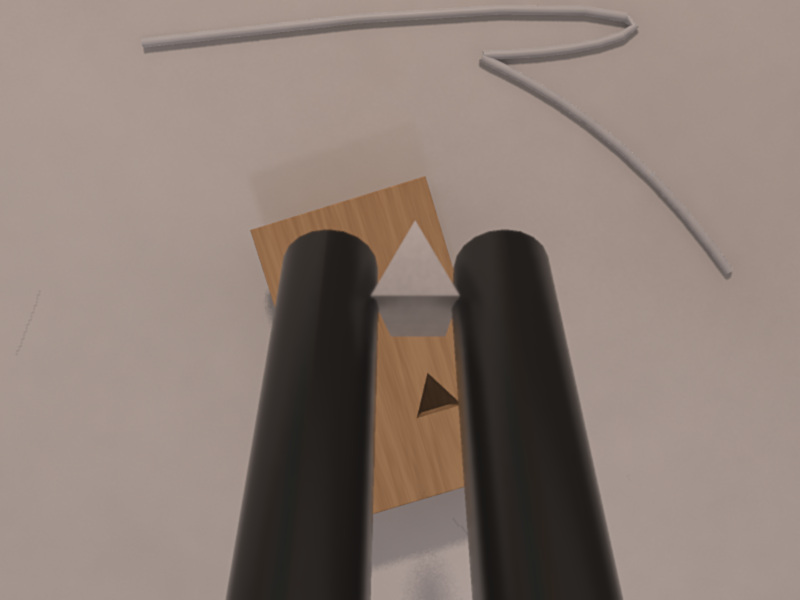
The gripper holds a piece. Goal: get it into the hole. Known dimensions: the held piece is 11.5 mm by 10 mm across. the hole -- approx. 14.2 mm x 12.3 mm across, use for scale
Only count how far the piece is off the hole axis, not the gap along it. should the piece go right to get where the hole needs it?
yes

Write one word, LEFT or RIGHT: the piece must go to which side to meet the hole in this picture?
RIGHT

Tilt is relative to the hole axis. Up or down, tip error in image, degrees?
Down 11.1°

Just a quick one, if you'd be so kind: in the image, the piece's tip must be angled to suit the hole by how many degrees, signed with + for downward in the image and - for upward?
-11.1°

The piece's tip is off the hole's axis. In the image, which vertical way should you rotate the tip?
Up

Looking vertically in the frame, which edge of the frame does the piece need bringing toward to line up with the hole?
The bottom edge

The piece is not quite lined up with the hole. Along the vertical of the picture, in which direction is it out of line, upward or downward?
Upward

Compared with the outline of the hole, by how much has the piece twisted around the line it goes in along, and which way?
Clockwise, 16.9°.

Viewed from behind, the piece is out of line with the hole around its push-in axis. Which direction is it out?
Clockwise
